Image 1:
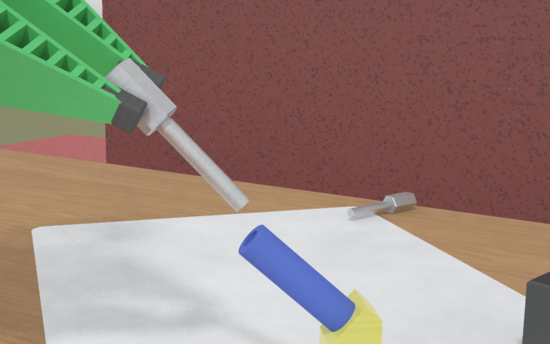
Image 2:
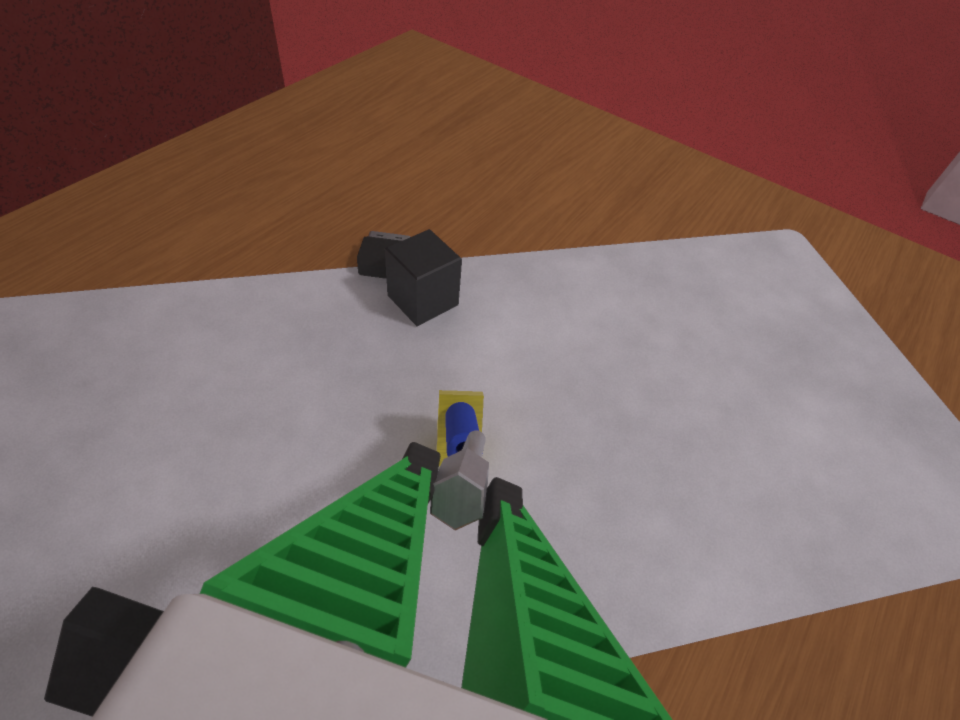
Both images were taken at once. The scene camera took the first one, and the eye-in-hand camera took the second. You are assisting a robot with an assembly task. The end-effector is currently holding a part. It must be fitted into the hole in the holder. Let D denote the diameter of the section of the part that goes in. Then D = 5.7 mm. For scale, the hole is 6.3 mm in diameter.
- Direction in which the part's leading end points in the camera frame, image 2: [0.07, -0.09, 0.99]
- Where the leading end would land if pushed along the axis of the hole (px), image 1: (265, 224)
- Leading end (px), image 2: (476, 439)
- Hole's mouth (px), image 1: (250, 238)
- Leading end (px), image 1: (243, 205)

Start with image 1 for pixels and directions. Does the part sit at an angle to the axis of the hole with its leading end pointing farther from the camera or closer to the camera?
Closer

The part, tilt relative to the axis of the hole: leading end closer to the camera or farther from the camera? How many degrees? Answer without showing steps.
7° closer
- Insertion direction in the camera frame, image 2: [-0.07, -0.17, 0.98]
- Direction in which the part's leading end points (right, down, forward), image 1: [0.69, 0.72, 0.08]
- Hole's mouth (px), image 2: (464, 450)
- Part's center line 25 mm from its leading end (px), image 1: (186, 147)

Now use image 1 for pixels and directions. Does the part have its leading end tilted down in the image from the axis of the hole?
Yes
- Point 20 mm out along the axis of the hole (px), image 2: (467, 473)
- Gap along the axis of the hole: 9.5 mm
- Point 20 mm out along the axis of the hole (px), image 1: (202, 198)

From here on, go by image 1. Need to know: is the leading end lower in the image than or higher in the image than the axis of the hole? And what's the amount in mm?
6.4 mm higher
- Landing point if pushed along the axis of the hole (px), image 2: (474, 430)

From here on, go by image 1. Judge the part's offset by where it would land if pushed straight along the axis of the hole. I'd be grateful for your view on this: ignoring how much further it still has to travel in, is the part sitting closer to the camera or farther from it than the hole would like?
closer

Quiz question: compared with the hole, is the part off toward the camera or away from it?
Toward it

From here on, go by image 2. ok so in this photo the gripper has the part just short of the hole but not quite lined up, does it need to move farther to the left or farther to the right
farther to the left

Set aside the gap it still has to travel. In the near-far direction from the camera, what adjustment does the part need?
Move it farther from the camera.

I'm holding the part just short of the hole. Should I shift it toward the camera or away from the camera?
I should shift it away from the camera.
